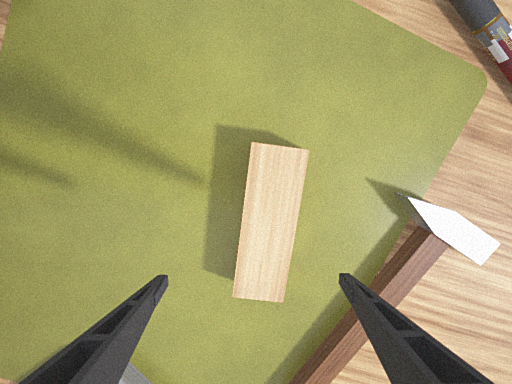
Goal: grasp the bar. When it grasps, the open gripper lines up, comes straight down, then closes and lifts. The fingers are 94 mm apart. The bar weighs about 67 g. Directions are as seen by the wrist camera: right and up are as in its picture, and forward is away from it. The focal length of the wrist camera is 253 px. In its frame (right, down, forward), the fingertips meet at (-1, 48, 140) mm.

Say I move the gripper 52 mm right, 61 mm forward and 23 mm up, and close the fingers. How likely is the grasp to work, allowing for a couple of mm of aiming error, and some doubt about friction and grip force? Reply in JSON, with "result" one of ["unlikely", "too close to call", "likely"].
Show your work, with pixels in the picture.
Open fingertips: (260, 223) and (379, 222)
Their height above the table: 10 mm
Way in: a finger hits the bar at (260, 233).
Answer: {"result": "unlikely"}

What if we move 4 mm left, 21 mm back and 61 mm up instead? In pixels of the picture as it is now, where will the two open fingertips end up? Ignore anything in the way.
(144, 164) and (345, 163)

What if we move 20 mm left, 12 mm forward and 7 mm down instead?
(142, 285) and (299, 284)

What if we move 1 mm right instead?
(170, 279) and (340, 278)

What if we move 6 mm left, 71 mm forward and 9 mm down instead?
(191, 260) and (303, 259)
